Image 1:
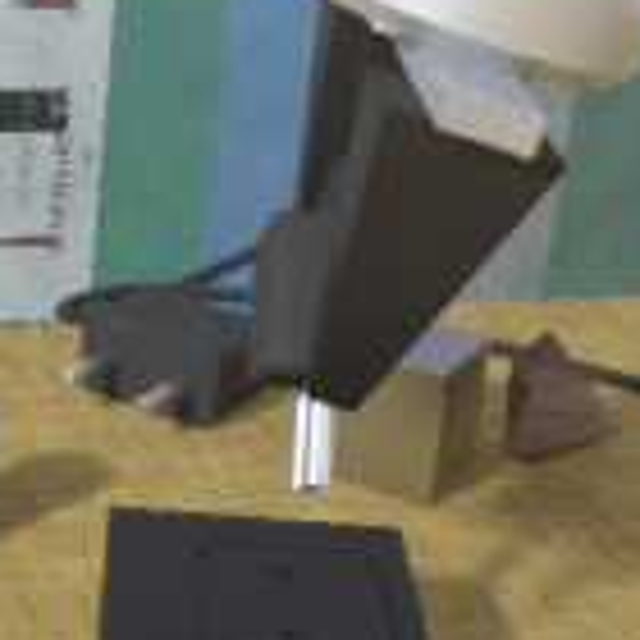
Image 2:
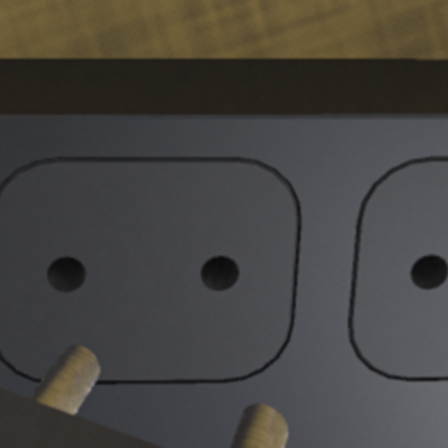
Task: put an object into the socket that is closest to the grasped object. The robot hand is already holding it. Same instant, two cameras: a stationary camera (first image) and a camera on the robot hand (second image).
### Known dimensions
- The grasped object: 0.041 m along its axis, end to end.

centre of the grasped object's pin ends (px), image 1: (308, 489)
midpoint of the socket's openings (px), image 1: (294, 603)
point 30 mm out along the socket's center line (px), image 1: (316, 431)
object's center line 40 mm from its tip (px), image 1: (323, 235)
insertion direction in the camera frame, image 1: [-0.09, 0.94, 0.32]
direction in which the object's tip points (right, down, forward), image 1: [-0.07, 0.99, -0.15]
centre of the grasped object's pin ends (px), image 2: (169, 389)
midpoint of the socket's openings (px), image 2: (143, 274)
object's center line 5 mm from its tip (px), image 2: (152, 423)
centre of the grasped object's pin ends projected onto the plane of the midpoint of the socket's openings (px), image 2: (143, 274)
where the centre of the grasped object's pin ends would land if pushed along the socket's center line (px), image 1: (293, 603)
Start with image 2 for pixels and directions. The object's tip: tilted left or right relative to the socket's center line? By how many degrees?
right, 27°
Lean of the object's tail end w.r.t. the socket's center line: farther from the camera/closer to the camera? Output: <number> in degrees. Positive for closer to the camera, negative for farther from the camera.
7
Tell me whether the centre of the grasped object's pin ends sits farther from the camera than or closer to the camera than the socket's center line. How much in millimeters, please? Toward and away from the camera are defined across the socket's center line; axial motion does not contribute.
farther, 0.1 mm
